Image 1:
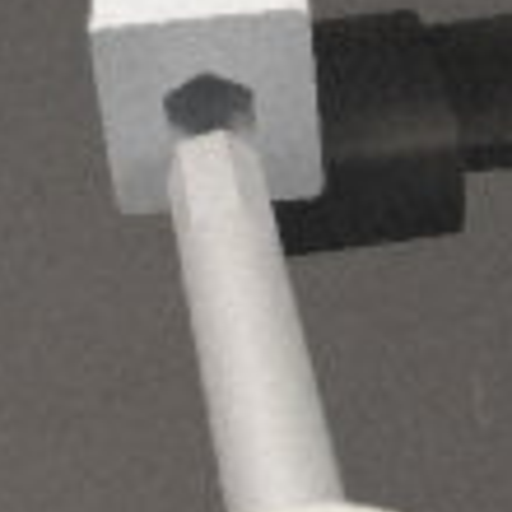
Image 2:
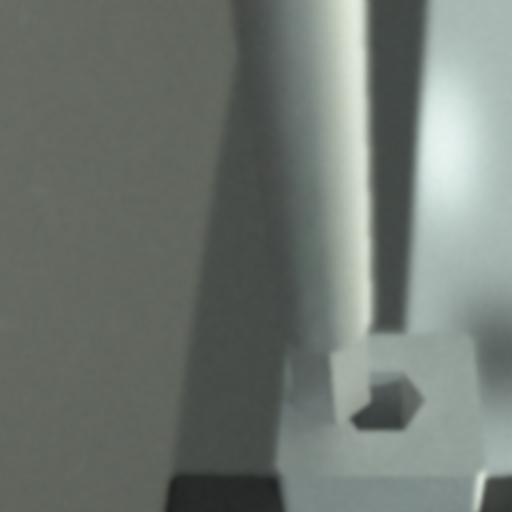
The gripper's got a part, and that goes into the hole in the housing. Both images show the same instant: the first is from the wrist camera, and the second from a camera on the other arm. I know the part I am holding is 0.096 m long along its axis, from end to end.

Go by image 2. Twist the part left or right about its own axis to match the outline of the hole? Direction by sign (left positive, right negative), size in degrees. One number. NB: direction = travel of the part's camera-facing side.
-19.1

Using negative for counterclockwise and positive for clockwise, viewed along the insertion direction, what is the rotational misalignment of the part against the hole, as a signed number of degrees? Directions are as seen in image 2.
+19.1°

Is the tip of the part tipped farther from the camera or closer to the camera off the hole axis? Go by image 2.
Farther

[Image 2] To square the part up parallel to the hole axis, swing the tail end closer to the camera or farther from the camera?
Farther
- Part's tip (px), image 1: (211, 165)
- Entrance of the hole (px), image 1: (209, 114)
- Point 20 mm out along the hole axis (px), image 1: (212, 295)
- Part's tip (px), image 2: (330, 393)
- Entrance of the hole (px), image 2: (380, 400)
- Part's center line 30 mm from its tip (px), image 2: (303, 84)
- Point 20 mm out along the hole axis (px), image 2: (380, 199)
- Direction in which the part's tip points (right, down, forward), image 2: [0.01, 0.67, 0.74]
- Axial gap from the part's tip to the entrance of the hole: 0.5 mm
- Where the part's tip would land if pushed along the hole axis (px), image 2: (330, 397)
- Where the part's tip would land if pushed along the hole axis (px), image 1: (211, 162)
